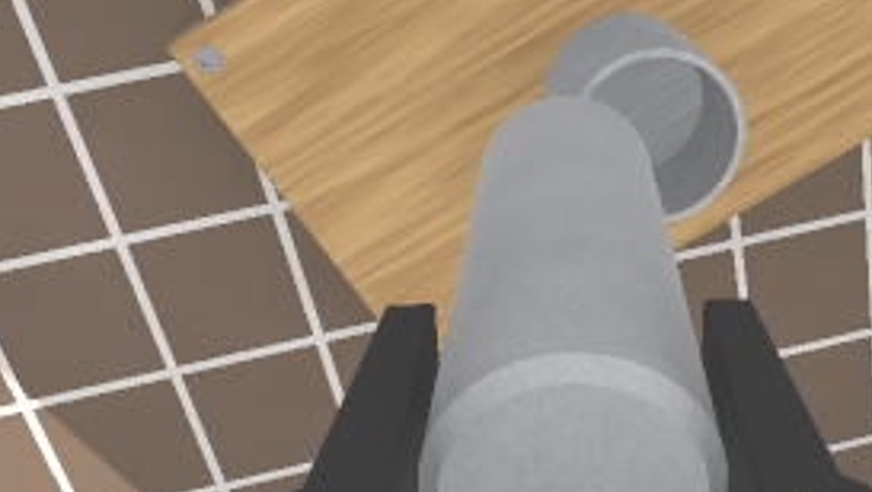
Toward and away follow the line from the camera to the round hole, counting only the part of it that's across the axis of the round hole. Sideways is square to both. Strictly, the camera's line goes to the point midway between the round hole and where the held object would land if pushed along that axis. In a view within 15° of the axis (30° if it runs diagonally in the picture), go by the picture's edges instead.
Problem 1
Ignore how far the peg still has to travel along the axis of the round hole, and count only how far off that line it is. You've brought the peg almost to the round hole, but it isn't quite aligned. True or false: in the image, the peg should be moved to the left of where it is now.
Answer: False
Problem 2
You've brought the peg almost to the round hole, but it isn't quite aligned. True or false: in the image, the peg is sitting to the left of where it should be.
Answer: True
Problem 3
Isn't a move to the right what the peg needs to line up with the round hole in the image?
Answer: Yes
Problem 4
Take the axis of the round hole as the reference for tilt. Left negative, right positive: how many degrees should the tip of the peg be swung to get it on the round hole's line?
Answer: -6°
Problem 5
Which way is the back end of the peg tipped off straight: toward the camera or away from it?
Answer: The back end is tipped toward the camera.
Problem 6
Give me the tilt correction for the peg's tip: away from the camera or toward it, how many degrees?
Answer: Toward the camera, 4°
